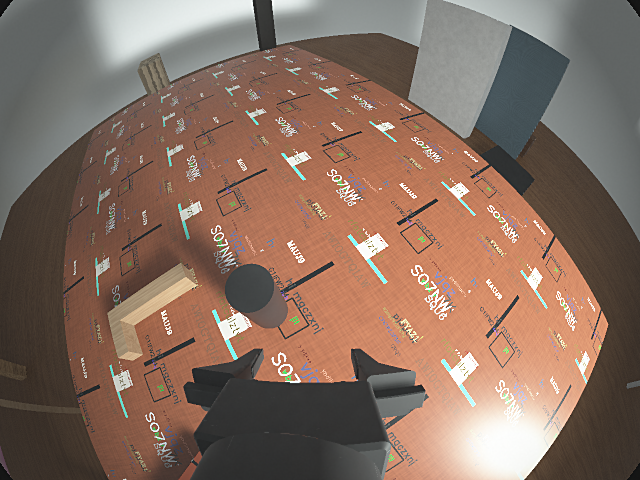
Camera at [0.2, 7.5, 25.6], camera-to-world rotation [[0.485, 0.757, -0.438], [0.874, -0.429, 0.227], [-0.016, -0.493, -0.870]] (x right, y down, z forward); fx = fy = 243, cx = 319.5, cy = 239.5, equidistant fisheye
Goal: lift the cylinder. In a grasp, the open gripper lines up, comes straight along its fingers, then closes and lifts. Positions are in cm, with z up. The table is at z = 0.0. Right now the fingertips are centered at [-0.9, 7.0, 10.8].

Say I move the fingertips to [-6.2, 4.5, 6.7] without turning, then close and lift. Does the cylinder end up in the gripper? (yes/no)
no
